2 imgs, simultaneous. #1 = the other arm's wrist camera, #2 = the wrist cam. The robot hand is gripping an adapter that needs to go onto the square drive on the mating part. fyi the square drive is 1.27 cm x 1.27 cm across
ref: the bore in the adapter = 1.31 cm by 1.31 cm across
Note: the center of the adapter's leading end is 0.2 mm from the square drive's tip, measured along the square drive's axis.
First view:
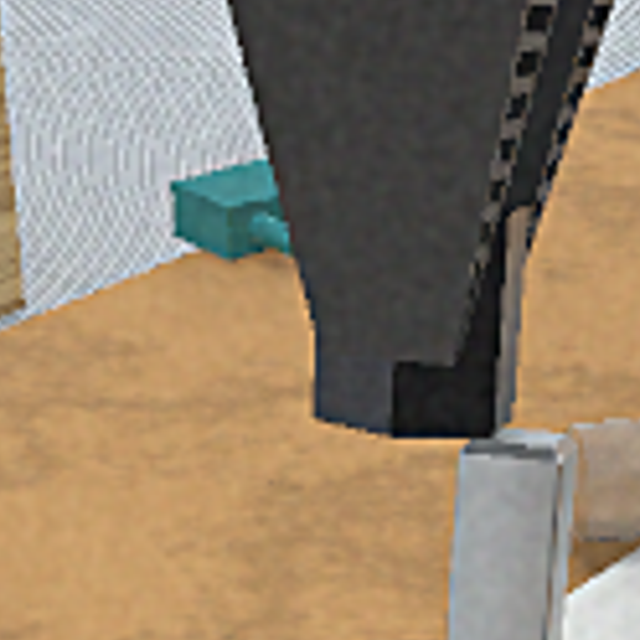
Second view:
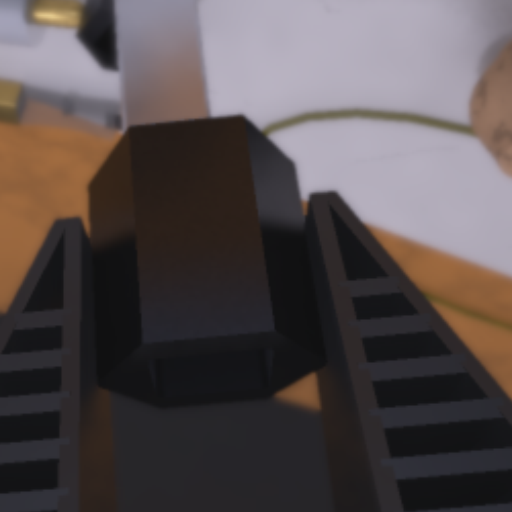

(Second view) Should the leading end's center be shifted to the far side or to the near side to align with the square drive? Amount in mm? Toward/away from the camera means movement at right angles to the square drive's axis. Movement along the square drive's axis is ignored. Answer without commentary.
13.7 mm to the far side
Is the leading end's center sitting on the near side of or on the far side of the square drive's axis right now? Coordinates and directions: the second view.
near side
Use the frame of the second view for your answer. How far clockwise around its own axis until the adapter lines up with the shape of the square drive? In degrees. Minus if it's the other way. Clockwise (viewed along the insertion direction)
0
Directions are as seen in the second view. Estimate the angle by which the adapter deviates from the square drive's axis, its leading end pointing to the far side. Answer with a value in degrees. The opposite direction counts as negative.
0
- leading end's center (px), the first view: (413, 420)
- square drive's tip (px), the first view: (520, 436)
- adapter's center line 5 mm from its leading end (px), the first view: (416, 379)
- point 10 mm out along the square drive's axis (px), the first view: (526, 353)
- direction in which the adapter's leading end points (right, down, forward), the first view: [-0.06, 0.95, 0.31]
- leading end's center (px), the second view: (190, 171)
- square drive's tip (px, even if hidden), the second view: (176, 226)
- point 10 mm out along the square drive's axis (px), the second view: (182, 291)
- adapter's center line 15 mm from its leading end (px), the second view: (202, 280)
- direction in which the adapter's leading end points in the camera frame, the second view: [-0.07, -0.88, 0.47]
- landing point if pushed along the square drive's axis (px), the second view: (190, 170)
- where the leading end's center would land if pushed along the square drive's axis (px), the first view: (413, 421)
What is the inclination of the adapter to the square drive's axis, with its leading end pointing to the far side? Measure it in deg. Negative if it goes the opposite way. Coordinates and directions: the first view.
0
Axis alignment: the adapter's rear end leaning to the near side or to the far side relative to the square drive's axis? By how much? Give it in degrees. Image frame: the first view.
0°
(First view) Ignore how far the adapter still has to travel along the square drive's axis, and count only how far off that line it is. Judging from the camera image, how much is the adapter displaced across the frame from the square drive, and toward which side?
13.0 mm toward the left
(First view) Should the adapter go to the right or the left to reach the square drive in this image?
The right
